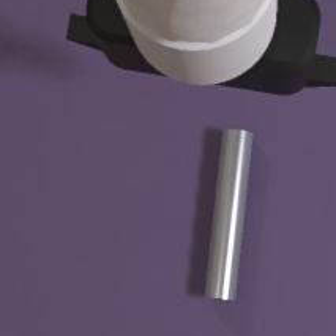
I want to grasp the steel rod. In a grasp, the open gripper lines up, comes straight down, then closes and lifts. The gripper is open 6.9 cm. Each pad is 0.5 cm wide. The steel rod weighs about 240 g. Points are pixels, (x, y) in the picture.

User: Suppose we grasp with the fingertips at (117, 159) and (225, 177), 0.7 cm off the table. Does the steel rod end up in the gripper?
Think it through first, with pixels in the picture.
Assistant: Way in: a finger hits the steel rod at (232, 179).
Answer: No.
